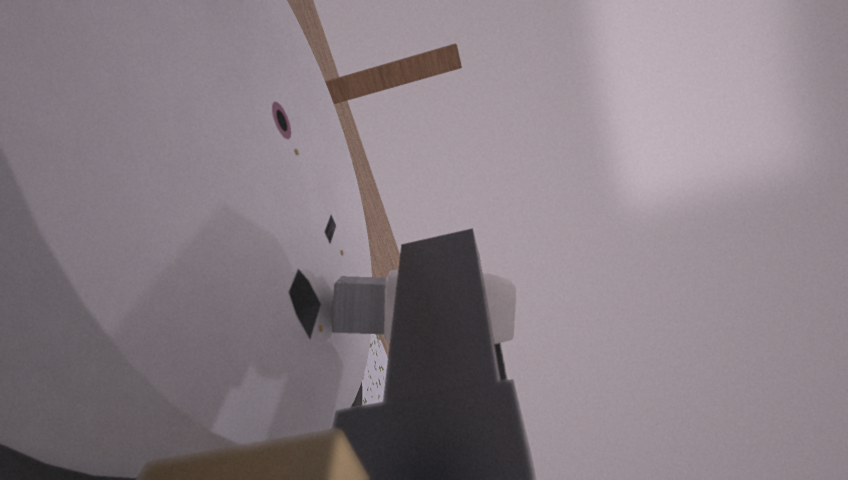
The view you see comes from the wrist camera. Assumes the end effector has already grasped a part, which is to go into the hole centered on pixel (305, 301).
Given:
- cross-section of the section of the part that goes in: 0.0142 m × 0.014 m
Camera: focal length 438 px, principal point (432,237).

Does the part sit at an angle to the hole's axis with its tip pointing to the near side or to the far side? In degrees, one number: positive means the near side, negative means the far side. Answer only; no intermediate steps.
+9

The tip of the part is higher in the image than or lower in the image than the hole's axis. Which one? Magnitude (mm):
2.4 mm lower

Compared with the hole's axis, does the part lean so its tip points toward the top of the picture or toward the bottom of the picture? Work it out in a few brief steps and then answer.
Tip at (337,302)
50 mm back along its center line: (502,308)
If it were straight, that would be at (500,265)
The difference has a component of 43.9 px toward the bottom of the picture
At about 3.41 px/mm, that's 43.9 / 3.41 = 12.9 mm
Its tail end leans asin(12.9 / 50) = 15° that way, so its tip points toward the top of the picture
=> Up

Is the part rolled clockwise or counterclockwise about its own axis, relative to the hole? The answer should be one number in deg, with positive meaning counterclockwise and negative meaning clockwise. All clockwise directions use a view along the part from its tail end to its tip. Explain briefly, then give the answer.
Across its tip, its midline runs from (337,325) to (337,279)
Matched to the hole, that would run from (339,320) to (335,283)
So it's rolled about 25° clockwise
=> -25

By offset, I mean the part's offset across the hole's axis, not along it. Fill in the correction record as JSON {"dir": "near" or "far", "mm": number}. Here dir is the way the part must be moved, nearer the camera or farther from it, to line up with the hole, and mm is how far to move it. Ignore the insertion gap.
{"dir": "near", "mm": 16.2}

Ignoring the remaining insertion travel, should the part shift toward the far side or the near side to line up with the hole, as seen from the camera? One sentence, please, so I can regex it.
It should shift toward the near side.
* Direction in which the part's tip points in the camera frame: [-1.00, -0.04, -0.01]
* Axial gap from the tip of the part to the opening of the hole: 2.7 mm
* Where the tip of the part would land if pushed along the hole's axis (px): (329,304)
